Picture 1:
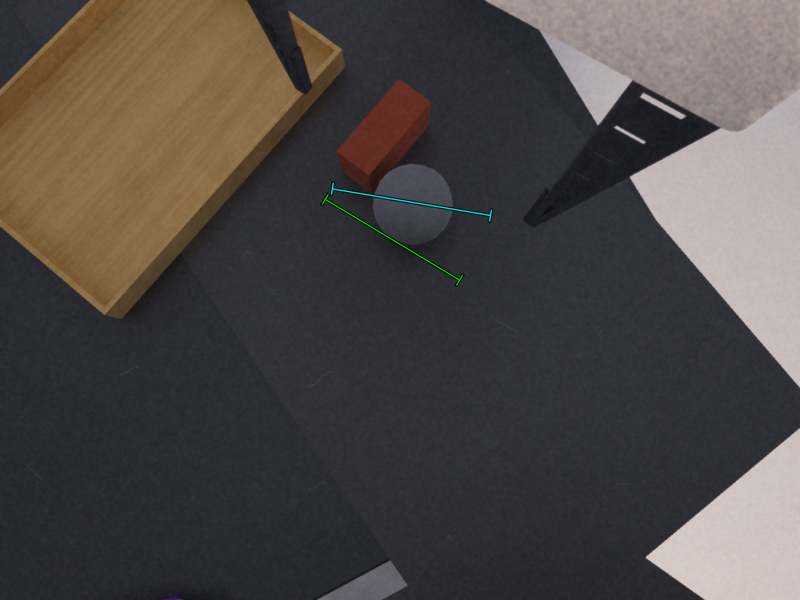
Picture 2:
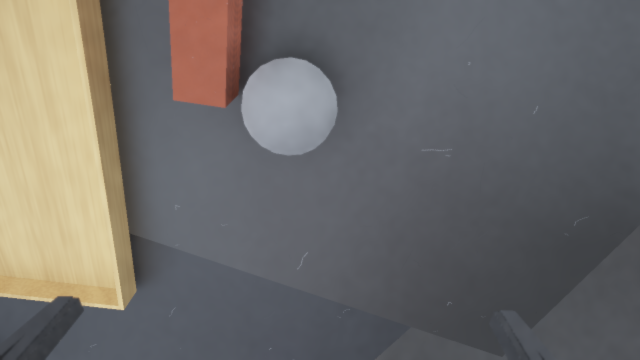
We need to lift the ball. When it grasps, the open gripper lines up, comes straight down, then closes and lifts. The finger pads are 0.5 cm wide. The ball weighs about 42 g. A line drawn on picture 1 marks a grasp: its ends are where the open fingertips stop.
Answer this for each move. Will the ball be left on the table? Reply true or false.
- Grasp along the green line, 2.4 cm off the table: true
